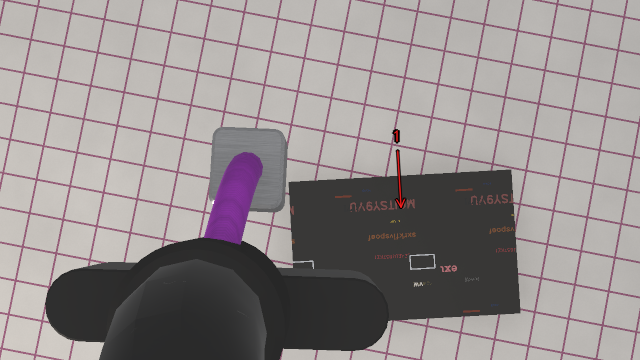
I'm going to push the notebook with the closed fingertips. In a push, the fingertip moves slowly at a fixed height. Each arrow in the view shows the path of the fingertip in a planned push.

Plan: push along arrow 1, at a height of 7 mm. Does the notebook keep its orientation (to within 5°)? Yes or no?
Yes
